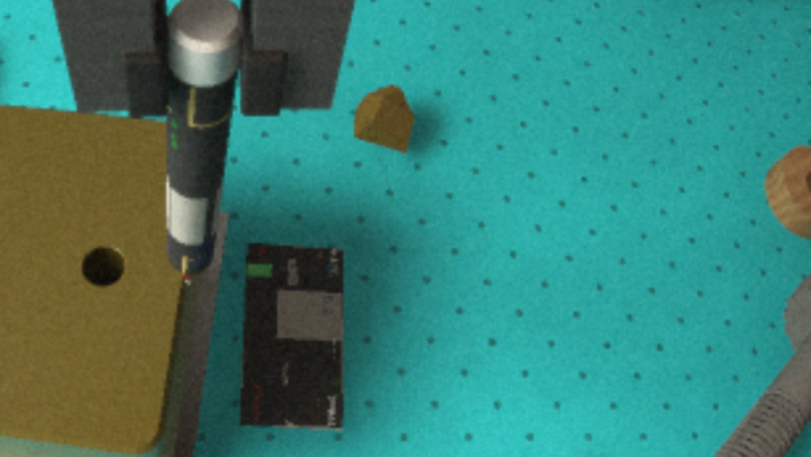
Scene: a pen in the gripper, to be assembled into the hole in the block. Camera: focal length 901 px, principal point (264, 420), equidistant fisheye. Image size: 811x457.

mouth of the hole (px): (103, 266)
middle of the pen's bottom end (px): (188, 281)
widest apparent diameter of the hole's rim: 43 px
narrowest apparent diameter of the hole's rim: 39 px
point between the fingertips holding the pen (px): (204, 79)
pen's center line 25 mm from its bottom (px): (191, 241)
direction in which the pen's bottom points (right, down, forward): [-0.10, 0.19, 0.98]
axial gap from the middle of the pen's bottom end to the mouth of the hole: 7.5 mm
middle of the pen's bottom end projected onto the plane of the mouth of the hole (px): (189, 292)
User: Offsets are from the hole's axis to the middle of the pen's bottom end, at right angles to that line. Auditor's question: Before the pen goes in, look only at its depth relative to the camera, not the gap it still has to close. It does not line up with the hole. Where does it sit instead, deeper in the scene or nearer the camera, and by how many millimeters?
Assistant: Nearer the camera, 10.0 mm
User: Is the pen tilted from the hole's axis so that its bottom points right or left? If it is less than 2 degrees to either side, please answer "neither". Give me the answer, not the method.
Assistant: neither
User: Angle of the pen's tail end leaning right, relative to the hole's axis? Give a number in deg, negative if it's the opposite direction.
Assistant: 1
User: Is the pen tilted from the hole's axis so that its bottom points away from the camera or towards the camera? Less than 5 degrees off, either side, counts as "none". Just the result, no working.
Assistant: none
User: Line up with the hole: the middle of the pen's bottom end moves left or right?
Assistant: left
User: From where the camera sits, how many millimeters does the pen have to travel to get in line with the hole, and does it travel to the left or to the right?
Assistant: 20.0 mm, to the left
